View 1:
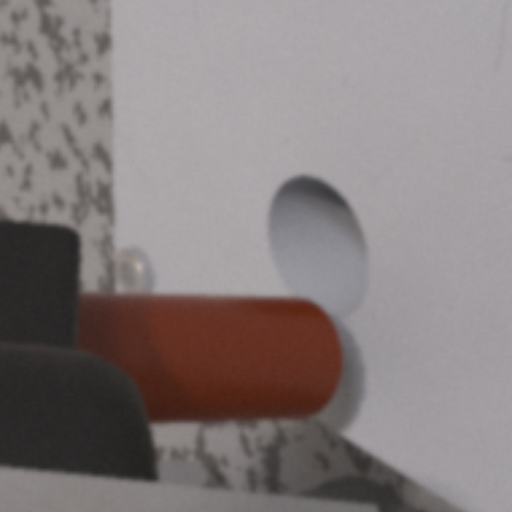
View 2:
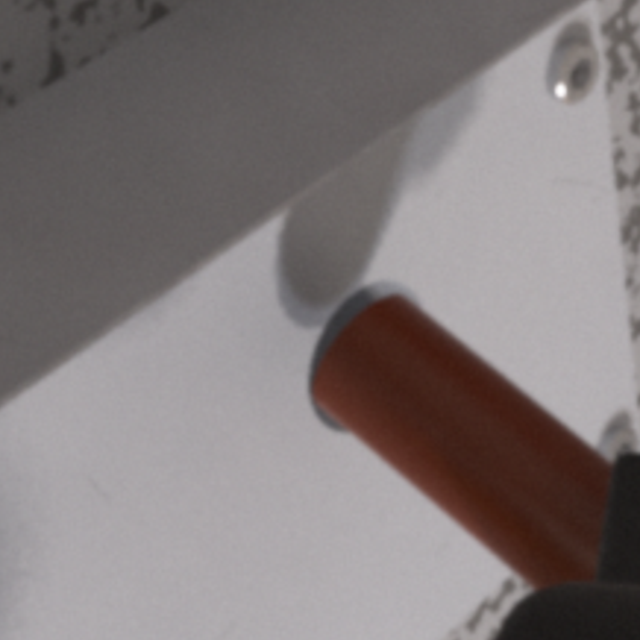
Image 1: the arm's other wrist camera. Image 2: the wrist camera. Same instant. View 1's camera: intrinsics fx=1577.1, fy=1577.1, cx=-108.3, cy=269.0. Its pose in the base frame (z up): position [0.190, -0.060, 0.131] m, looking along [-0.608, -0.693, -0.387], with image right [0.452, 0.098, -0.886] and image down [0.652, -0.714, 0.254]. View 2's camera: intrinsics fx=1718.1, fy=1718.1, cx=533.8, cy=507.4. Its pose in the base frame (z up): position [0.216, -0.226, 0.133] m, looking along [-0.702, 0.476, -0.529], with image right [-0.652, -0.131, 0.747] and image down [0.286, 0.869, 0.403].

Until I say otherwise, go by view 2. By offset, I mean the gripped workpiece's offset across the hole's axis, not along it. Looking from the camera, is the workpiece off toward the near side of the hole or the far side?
Near side
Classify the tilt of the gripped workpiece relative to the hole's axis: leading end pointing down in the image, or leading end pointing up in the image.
Up
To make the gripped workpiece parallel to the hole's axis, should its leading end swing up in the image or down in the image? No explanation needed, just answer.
Down
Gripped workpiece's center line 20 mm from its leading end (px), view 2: (539, 497)
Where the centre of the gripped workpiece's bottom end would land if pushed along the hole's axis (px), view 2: (307, 323)
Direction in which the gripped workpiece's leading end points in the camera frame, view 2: [-0.73, -0.61, 0.30]
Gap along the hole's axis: 7 mm
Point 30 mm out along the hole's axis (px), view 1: (58, 330)
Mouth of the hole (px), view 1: (316, 248)
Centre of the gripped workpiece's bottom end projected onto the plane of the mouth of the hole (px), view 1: (351, 338)
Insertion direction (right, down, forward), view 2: [-0.75, -0.40, 0.53]
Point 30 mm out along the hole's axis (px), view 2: (626, 488)
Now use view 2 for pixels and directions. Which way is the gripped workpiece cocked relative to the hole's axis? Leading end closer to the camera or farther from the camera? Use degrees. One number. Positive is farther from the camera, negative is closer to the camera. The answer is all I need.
-13.8
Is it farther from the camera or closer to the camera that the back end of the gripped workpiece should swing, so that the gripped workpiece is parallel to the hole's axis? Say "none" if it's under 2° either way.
Closer
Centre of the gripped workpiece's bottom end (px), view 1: (295, 358)
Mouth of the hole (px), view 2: (369, 357)
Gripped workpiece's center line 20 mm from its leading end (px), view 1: (133, 358)
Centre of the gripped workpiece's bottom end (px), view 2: (364, 352)
